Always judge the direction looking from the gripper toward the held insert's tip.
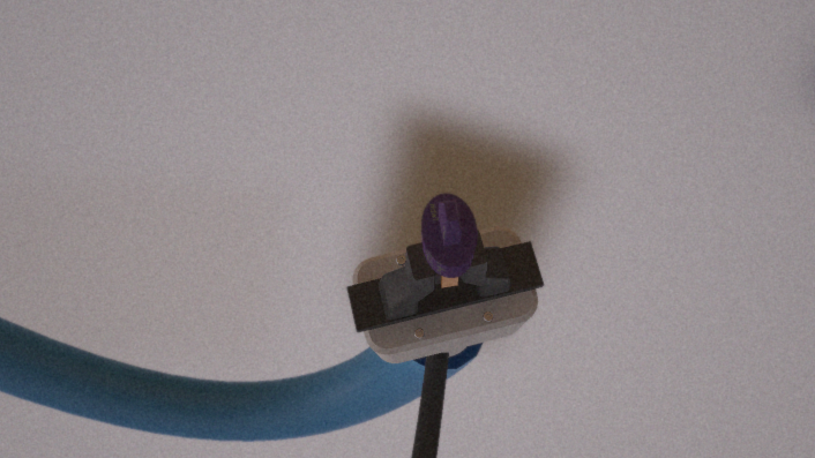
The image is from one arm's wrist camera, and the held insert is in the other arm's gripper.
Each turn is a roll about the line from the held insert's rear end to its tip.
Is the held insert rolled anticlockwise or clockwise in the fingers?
Anticlockwise
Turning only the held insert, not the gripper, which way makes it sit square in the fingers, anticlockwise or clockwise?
Clockwise
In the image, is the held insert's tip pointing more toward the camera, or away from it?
Toward
